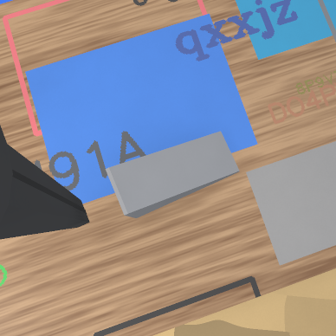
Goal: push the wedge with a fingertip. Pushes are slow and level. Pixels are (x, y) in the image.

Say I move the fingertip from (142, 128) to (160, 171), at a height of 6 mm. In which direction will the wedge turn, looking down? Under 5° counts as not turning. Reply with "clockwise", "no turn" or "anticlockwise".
no turn
